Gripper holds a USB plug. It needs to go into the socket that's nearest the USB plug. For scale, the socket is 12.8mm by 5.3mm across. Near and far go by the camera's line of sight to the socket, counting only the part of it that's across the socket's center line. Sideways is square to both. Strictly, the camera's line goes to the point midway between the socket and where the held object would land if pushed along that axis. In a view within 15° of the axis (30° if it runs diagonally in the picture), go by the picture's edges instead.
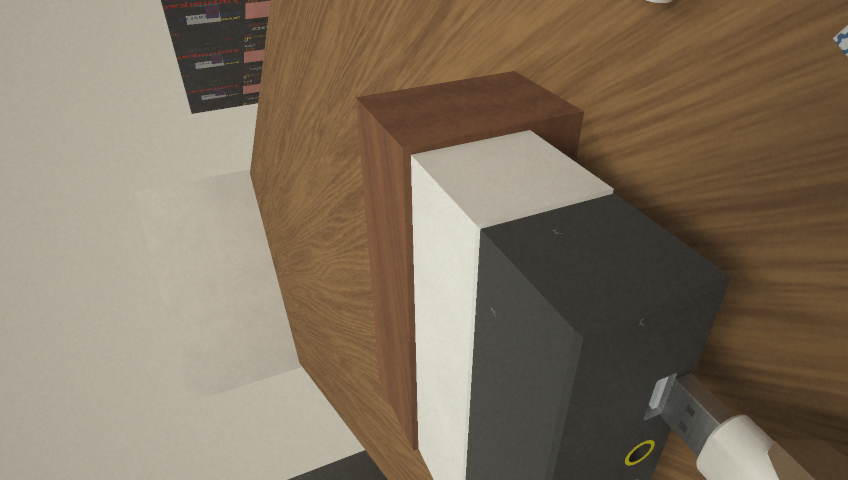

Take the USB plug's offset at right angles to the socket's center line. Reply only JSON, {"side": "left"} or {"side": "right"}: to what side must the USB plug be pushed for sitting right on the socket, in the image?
{"side": "left"}

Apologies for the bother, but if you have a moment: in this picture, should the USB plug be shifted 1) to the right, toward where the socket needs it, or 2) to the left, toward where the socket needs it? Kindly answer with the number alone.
2

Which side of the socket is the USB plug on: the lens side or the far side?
the far side
